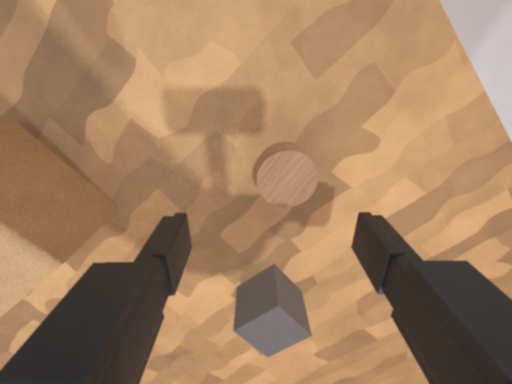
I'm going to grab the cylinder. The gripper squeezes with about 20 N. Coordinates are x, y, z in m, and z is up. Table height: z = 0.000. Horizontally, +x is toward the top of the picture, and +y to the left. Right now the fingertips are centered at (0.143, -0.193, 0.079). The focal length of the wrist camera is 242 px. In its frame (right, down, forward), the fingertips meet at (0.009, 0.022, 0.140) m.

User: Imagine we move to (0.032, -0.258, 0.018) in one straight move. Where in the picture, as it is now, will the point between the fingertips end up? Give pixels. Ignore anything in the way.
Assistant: (329, 288)

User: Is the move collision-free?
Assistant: No
